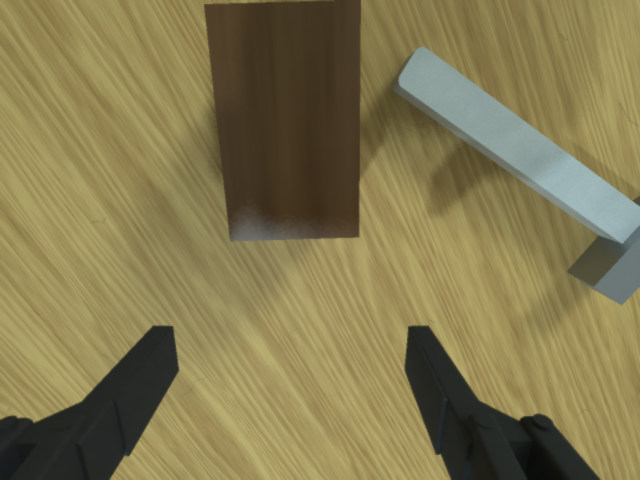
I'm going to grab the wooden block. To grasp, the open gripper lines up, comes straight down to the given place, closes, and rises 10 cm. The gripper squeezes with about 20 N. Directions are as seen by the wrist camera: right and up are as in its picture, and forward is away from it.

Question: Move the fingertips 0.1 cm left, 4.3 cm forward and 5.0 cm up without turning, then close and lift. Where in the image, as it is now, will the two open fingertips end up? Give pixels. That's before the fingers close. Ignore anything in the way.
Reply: (208, 229) and (384, 229)

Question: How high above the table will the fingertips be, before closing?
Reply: 4.3 cm

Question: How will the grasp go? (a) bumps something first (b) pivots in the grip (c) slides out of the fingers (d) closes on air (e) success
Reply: e
